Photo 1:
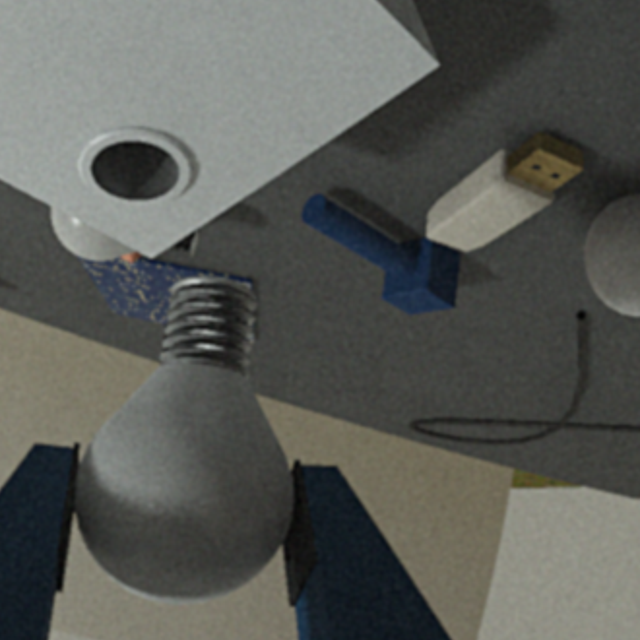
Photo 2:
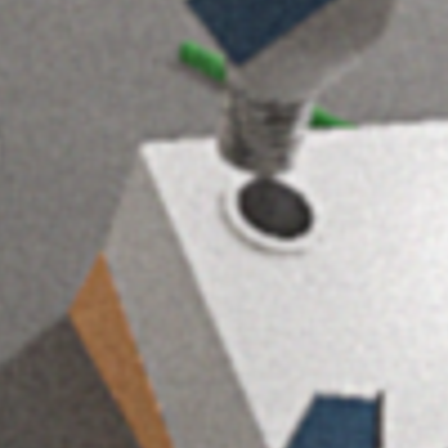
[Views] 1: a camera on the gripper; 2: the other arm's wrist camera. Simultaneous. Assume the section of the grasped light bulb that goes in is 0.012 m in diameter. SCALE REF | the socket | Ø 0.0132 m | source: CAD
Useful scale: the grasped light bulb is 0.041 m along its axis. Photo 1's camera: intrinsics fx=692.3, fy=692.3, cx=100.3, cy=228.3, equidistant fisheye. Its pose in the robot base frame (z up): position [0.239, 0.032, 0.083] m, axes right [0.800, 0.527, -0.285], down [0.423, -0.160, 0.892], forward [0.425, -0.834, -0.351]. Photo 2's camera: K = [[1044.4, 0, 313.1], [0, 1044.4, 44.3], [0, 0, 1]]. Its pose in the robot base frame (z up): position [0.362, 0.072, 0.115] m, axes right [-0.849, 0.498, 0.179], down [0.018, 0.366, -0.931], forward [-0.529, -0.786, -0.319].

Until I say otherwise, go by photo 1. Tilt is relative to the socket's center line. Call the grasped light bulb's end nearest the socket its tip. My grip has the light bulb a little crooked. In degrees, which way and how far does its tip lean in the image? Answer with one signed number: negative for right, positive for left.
-6°
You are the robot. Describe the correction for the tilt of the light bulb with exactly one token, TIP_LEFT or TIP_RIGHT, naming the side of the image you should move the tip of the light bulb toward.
TIP_LEFT
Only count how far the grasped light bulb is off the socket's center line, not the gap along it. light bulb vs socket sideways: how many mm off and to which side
12 mm, right
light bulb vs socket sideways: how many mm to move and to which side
12 mm, left
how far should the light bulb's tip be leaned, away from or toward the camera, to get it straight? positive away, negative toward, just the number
+10°
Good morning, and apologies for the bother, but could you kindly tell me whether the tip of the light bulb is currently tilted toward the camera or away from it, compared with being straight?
Toward
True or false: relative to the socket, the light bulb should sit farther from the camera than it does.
False
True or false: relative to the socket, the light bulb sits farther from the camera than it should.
True
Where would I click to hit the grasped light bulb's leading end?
(214, 293)
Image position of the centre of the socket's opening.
(135, 172)
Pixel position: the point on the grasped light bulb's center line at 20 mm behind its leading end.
(193, 438)
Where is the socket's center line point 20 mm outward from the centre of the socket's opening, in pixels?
(124, 286)
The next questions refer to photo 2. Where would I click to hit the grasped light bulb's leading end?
(255, 153)
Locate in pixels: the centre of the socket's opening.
(275, 208)
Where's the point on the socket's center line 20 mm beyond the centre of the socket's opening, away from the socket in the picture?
(319, 114)
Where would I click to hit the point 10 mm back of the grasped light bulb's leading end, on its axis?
(270, 91)
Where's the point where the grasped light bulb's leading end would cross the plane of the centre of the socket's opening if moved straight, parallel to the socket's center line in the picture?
(218, 240)
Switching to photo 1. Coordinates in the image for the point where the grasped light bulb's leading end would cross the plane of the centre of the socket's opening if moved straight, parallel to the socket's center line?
(213, 192)
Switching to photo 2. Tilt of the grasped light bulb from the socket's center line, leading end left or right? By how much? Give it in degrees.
9° right
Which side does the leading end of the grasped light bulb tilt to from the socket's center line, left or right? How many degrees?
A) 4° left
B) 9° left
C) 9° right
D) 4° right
C
